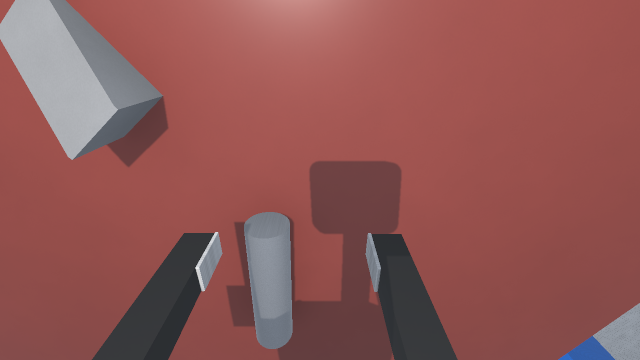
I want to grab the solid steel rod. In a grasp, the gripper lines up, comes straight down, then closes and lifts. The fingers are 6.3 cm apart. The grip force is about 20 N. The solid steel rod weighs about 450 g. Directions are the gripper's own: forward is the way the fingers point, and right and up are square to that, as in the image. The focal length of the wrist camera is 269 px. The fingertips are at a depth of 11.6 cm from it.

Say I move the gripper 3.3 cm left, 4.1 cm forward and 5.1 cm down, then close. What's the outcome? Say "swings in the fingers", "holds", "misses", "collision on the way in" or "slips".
holds

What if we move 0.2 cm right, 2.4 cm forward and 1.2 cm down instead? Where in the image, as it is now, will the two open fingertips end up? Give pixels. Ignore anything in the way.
[243, 231] and [361, 232]

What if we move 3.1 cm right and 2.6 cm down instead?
[295, 286] and [427, 287]

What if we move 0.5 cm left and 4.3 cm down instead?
[223, 311] and [349, 311]

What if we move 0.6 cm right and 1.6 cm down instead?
[239, 271] and [376, 272]

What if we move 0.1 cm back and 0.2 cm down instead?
[221, 248] and [366, 248]

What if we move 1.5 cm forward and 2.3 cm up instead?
[223, 180] and [365, 181]
